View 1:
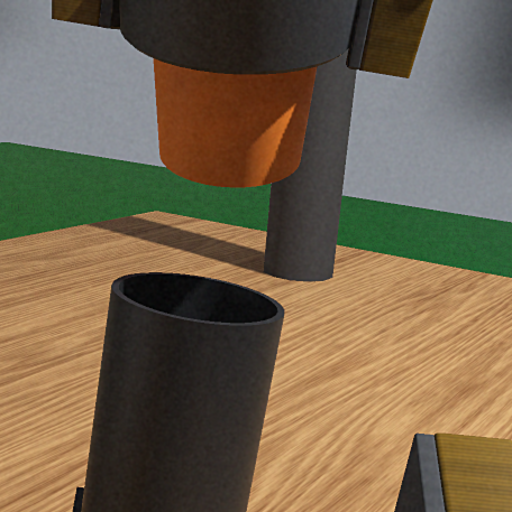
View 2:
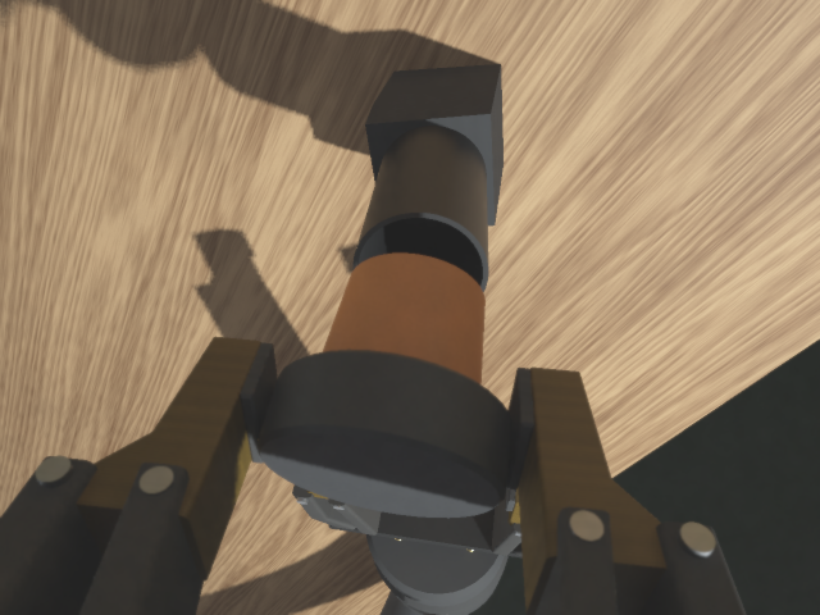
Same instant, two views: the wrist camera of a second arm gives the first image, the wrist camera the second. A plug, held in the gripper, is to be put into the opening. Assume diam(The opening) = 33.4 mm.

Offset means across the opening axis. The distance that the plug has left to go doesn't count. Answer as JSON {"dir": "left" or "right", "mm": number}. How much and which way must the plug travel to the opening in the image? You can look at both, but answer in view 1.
{"dir": "left", "mm": 2}
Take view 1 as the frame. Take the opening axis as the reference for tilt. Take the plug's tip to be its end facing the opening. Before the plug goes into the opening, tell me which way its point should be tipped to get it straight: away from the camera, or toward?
Toward
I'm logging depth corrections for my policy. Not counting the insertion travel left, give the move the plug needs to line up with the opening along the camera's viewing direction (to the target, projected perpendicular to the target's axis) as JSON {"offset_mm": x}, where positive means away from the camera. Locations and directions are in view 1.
{"offset_mm": -13}
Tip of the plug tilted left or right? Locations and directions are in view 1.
Right
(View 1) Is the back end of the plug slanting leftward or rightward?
It slants leftward.
